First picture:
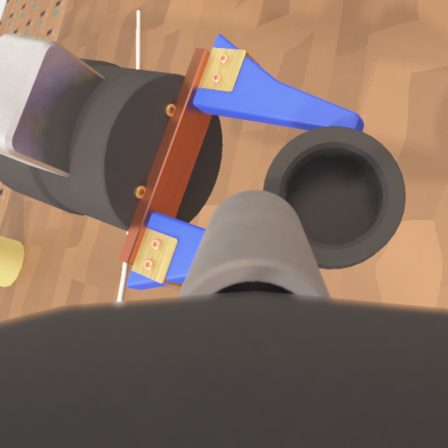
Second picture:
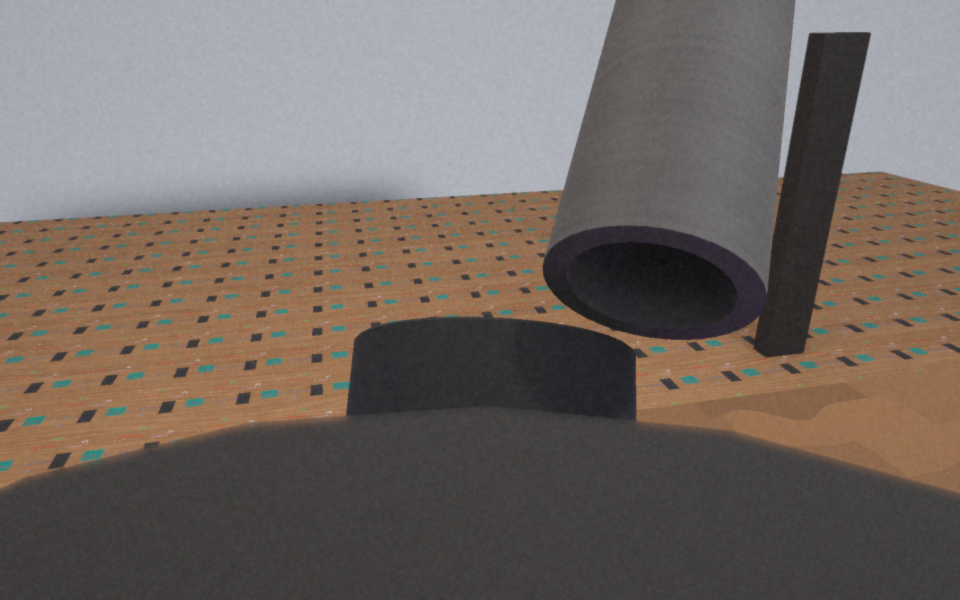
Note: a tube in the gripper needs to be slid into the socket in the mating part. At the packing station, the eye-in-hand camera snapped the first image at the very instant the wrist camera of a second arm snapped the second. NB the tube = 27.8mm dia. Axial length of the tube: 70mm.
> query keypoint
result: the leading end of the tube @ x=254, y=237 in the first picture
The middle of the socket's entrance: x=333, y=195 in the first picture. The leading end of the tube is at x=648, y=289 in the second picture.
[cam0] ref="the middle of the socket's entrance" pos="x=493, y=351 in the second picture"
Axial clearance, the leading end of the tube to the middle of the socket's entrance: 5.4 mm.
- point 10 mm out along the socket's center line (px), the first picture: x=335, y=191
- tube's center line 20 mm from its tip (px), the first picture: x=254, y=256
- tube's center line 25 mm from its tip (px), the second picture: x=676, y=141
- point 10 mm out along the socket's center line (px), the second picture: x=496, y=289
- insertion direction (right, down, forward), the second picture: [-0.05, 0.96, -0.28]
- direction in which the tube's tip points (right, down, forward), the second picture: [-0.27, 0.86, -0.43]
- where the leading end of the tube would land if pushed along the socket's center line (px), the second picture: x=649, y=331
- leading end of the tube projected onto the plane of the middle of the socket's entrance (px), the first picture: x=256, y=237
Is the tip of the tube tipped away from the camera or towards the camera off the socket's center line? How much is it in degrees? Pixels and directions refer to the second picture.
11° towards
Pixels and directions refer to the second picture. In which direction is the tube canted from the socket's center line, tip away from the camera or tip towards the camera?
towards
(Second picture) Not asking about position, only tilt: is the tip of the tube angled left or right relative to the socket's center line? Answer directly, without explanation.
left
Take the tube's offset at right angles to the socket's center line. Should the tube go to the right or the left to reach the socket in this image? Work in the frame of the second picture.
The left
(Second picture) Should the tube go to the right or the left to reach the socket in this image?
The left
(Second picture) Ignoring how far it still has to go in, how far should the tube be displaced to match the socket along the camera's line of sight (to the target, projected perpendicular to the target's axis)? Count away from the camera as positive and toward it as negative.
+15 mm
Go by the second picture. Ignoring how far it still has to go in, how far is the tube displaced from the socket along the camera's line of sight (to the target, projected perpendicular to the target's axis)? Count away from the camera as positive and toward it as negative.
-15 mm
